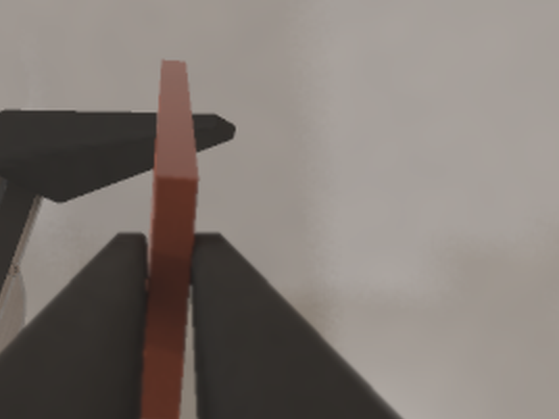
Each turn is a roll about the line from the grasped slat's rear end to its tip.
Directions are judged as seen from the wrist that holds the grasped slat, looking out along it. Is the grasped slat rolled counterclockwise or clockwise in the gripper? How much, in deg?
Clockwise, 4 degrees
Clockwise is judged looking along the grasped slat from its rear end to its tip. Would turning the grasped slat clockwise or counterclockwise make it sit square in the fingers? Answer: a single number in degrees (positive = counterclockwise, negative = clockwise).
+4
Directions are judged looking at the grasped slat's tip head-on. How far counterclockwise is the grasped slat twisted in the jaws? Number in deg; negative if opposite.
+4
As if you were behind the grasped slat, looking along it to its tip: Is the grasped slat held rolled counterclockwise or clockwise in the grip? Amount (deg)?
Clockwise, 4 degrees
